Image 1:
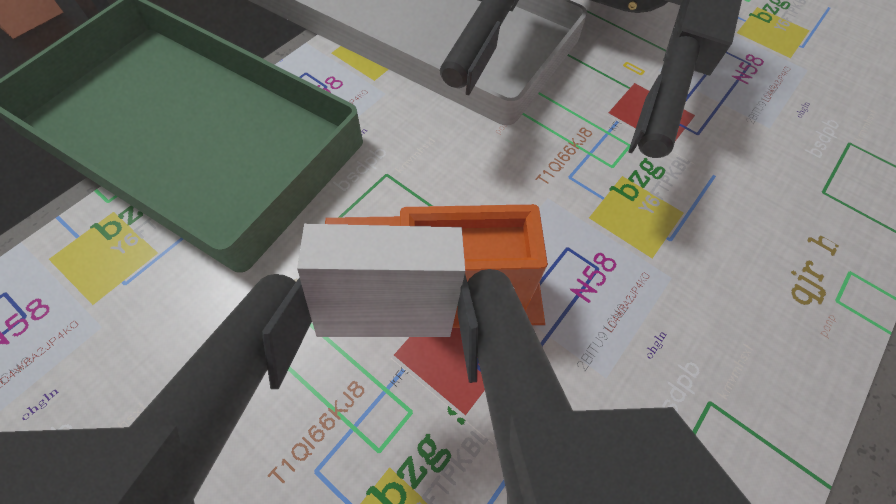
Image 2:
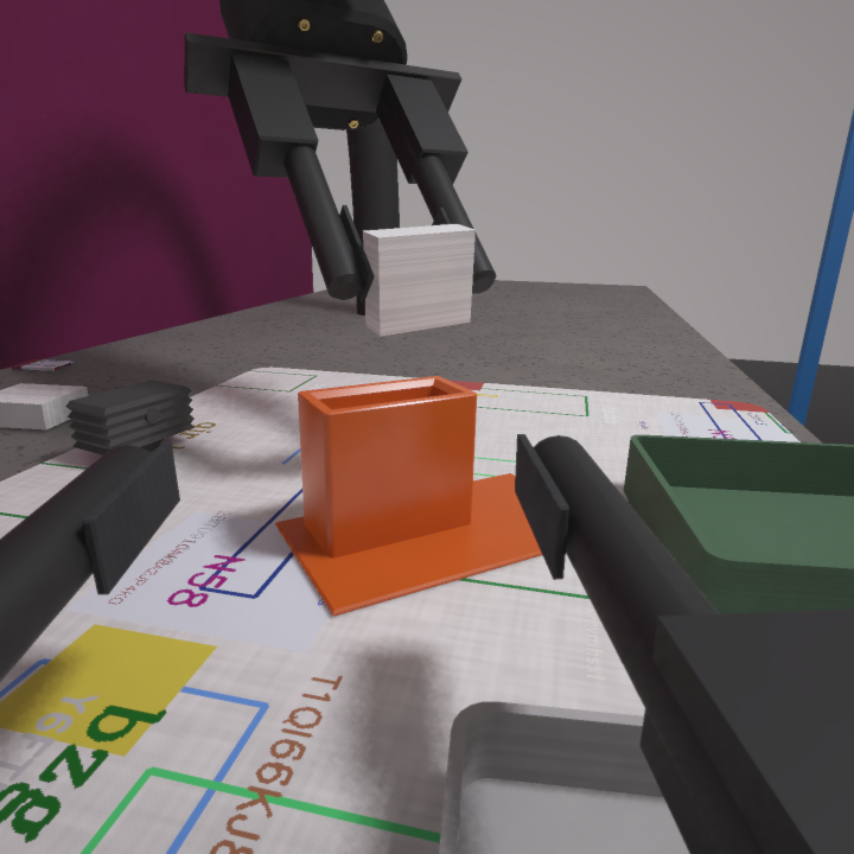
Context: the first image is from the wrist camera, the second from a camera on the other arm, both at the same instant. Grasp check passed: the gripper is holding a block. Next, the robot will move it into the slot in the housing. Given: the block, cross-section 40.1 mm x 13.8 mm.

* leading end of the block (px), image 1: [384, 316]
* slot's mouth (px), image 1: [472, 236]
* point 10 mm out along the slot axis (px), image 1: [474, 222]
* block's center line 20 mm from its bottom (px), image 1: [384, 282]
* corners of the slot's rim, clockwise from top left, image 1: [414, 217], [526, 215], [532, 255], [414, 257]
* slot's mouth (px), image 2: [388, 392]
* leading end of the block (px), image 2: [418, 323]
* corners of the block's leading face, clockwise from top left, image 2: [365, 325], [453, 312], [470, 322], [380, 336]
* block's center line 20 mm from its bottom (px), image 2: [419, 274]
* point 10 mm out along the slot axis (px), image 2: [388, 363]
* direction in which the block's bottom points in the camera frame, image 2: [-0.02, 0.88, 0.47]
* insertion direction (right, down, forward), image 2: [-0.02, 0.95, 0.32]
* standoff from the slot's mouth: 15.7 mm
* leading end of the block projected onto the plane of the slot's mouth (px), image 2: [418, 362]
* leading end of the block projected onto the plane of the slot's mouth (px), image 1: [389, 332]
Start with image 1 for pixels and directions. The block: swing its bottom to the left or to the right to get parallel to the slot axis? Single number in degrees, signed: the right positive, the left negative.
4.3
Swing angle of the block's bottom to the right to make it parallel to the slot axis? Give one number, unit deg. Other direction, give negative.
4.3
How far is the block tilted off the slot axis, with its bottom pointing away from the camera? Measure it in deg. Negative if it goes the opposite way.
-8.5
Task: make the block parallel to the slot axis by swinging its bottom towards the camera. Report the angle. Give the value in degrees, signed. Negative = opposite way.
-8.5
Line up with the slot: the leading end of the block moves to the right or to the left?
right
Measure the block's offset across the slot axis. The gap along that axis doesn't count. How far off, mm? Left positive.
29.9 mm
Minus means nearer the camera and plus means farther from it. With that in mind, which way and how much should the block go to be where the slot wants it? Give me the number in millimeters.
+37.8 mm
